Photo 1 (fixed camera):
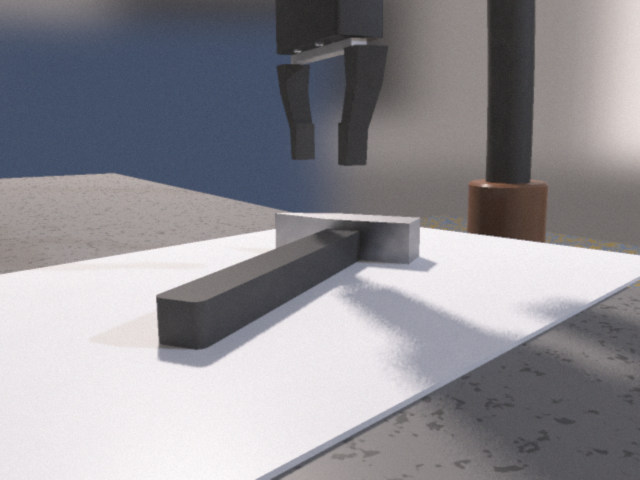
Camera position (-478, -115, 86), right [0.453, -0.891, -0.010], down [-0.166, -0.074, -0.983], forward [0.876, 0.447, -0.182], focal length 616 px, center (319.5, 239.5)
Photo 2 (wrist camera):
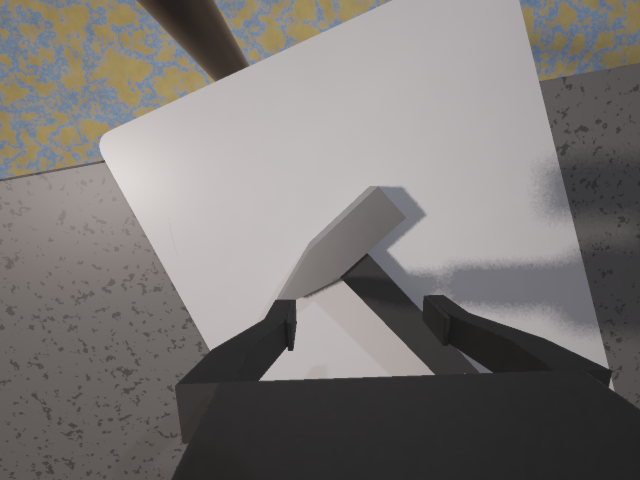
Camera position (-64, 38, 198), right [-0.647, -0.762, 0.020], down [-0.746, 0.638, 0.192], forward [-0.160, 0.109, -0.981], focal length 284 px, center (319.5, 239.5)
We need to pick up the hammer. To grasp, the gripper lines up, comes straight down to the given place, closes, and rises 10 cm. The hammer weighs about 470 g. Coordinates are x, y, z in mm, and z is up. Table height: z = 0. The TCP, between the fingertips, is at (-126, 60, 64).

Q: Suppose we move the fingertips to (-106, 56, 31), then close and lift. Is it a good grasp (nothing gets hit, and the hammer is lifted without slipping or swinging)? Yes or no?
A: No

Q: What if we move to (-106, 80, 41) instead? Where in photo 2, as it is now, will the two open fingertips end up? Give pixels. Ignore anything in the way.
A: (250, 289) and (360, 286)

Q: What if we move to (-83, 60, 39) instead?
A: (249, 238) and (361, 235)

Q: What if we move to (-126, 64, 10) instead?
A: (297, 279) and (389, 277)

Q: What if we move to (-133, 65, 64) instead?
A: (298, 325) and (423, 321)

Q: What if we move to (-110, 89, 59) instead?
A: (235, 319) and (357, 315)

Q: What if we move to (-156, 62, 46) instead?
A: (330, 334) and (439, 331)
